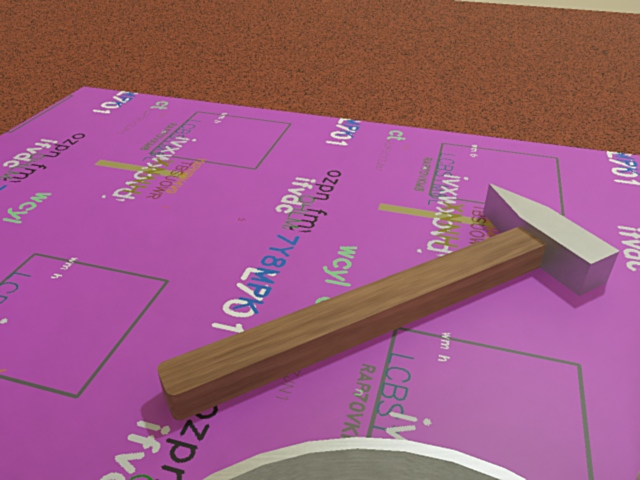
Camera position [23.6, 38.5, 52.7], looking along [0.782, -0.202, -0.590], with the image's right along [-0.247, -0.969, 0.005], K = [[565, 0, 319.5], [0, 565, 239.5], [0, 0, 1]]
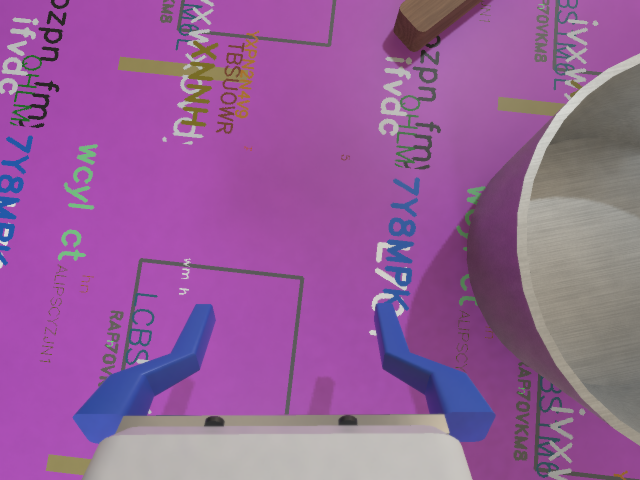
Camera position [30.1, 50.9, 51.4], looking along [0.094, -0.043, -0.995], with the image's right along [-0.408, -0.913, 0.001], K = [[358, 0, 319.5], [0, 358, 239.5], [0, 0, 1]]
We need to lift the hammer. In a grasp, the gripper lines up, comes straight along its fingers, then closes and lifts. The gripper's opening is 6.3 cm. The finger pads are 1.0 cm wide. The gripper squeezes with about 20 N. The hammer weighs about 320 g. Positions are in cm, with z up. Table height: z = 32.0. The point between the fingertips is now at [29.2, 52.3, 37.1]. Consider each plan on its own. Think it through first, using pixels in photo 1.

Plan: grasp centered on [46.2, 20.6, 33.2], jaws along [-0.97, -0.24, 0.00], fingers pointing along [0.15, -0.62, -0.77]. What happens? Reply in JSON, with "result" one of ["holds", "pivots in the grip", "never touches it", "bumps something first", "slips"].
Open fingertips: [483, 217] and [562, 275]
Their height above the table: 1.2 cm
Way in: clear.
The fingers overlap it by 1.1 cm from their tips.
Width at the pads: 2.0 cm
Once gripped, the pads press on it head-on.
Weight: about 320 g
Center of mass: [527, 248]
The pads can hold that.
Answer: {"result": "holds"}

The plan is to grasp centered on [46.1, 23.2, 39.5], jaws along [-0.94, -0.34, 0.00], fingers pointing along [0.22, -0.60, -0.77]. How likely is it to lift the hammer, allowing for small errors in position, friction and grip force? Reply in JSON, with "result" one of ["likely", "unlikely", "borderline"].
Open fingertips: [457, 129] and [554, 178]
Their height above the table: 7.5 cm
Way in: clear.
Between the pads: nothing. They close 6.4 cm short of it.
Answer: {"result": "unlikely"}

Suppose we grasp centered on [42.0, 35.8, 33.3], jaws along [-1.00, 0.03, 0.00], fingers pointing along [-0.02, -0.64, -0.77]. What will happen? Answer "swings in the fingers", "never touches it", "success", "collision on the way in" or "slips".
Open fingertips: [267, 296] and [289, 394]
Their height above the table: 1.3 cm
Way in: clear.
The fingers overlap it by 1.0 cm from their tips.
Width at the pads: 2.4 cm
Once gripped, the pads press on it about 20° from head-on.
Weight: about 320 g
Center of mass: [527, 248]
That's more twist than the pads can resist.
Answer: swings in the fingers

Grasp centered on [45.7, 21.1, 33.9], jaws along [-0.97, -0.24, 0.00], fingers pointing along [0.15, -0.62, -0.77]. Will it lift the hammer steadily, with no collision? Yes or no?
Open fingertips: [482, 212] and [563, 270]
Their height above the table: 1.9 cm
Way in: clear.
The fingers overlap it by 0.1 cm from their tips.
They meet a corner or a slope.
That's too steep for friction to hold.
Answer: No

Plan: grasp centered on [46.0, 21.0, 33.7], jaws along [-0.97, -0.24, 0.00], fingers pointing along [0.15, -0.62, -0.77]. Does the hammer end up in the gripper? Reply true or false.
Open fingertips: [480, 213] and [560, 271]
Their height above the table: 1.7 cm
Way in: clear.
The fingers overlap it by 0.4 cm from their tips.
Width at the pads: 1.9 cm
Once gripped, the pads press on it head-on.
Weight: about 320 g
Center of mass: [527, 248]
The pads can hold that.
Answer: true

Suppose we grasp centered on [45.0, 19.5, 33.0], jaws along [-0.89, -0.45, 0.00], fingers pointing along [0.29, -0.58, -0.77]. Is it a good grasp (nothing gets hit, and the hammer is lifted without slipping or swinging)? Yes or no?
Open fingertips: [501, 231] and [601, 283]
Their height above the table: 1.0 cm
Way in: clear.
The fingers overlap it by 1.4 cm from their tips.
Width at the pads: 5.1 cm
Once gripped, the pads press on it about 15° from head-on.
Weight: about 320 g
Center of mass: [527, 248]
The pads can hold that.
Answer: Yes
